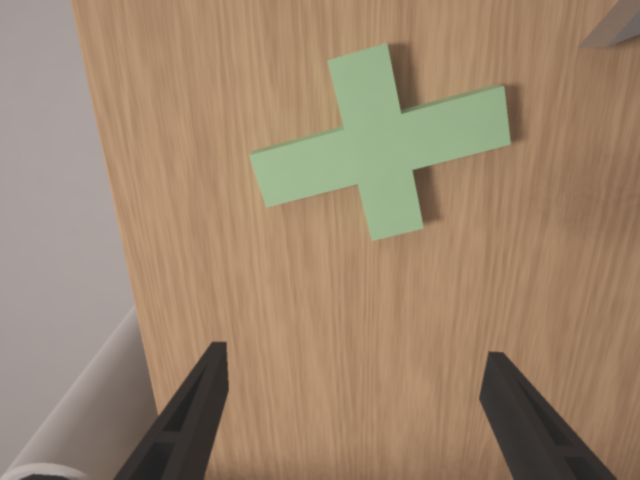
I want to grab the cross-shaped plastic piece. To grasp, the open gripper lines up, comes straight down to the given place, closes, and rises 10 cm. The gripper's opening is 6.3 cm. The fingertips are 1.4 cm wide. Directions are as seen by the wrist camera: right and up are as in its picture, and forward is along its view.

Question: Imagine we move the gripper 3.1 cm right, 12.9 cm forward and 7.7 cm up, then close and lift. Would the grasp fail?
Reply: Yes.

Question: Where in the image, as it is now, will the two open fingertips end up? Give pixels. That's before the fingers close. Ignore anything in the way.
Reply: (335, 153) and (453, 157)

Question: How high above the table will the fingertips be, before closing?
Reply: 0.9 cm

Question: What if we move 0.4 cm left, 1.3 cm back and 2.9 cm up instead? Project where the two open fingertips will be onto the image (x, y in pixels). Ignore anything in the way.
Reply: (199, 249) and (489, 259)
